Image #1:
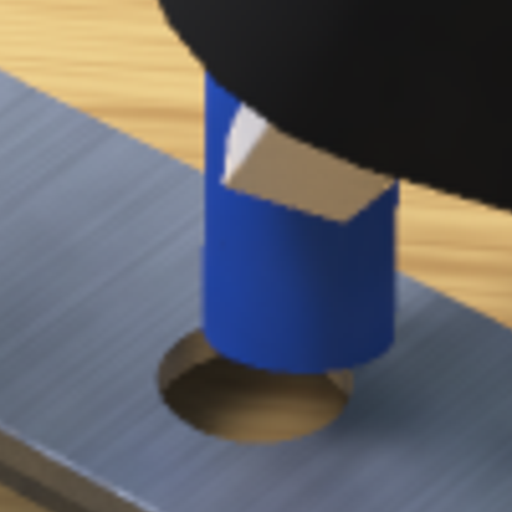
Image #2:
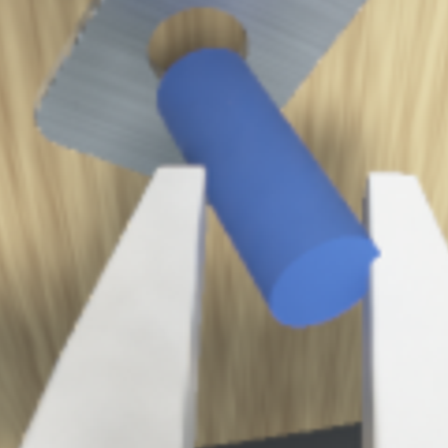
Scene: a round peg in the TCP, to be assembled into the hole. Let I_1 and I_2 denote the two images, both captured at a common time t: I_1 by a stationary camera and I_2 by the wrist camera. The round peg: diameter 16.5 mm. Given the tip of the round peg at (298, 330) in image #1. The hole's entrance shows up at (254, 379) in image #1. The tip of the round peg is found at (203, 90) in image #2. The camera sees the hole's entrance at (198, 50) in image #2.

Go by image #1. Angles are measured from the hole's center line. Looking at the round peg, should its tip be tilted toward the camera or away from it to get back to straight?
away

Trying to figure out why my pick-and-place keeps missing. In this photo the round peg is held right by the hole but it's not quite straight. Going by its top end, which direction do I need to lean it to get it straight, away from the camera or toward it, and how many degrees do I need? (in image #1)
Toward the camera, 13°

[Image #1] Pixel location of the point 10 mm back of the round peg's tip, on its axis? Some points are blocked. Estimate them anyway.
(300, 226)

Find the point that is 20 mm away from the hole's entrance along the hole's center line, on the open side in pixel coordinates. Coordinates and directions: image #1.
(254, 200)

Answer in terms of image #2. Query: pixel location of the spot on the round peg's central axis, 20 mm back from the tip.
(252, 166)

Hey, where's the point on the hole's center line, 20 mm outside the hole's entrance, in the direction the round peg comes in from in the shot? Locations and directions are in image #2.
(215, 127)

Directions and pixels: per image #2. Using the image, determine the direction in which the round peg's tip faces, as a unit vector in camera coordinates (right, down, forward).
[-0.42, -0.61, 0.67]

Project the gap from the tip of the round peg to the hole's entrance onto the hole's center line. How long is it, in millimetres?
6 mm

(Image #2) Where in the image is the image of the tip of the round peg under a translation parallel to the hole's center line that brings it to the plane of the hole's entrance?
(199, 68)

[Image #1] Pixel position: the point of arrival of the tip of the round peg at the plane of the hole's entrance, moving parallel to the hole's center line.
(298, 383)
